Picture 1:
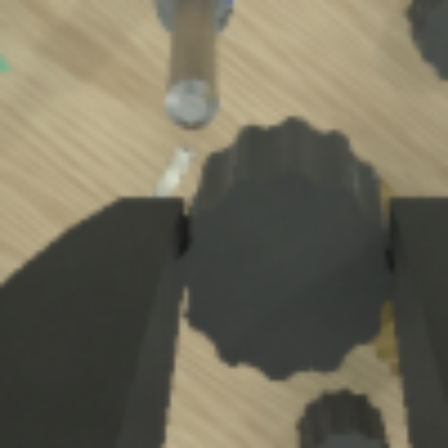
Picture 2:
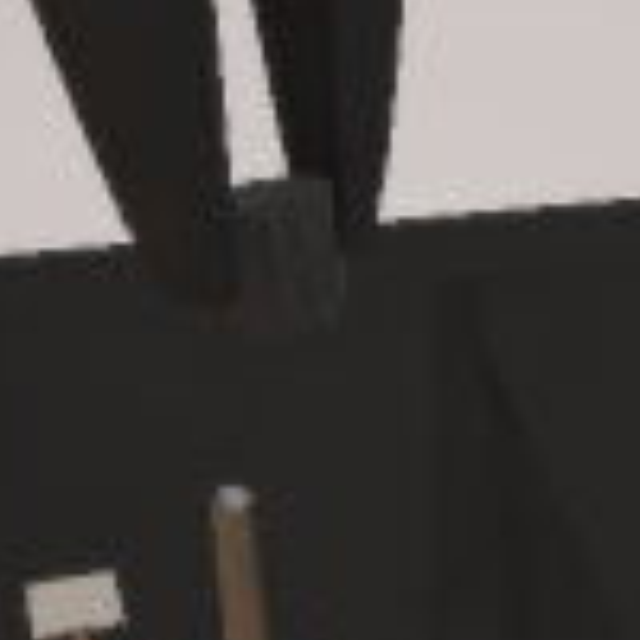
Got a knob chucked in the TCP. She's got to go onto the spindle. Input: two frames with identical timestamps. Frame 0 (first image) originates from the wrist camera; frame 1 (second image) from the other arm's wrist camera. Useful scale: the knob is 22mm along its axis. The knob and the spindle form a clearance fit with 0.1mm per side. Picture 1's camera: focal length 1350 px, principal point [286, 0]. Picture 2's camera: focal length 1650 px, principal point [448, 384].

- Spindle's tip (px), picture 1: [191, 108]
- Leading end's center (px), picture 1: [287, 210]
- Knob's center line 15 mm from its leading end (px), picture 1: [286, 255]
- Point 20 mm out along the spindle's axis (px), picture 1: [190, 156]
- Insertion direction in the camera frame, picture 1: [-0.06, -0.24, 0.97]
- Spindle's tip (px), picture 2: [230, 491]
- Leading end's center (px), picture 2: [281, 316]
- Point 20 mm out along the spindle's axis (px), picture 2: [218, 383]
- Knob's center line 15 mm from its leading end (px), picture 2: [265, 232]
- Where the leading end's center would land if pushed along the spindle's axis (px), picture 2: [296, 474]
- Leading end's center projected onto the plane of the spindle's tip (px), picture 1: [275, 132]
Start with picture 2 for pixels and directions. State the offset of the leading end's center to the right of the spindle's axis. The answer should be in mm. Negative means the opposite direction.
+11.8
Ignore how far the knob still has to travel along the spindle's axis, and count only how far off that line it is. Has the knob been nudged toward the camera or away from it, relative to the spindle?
Away from it
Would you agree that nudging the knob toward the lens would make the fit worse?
No
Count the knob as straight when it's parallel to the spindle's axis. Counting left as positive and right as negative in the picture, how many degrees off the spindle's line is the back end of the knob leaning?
5°
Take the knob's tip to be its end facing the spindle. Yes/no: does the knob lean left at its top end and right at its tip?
yes
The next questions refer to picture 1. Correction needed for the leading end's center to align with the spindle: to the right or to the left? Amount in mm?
Left, 11.8 mm
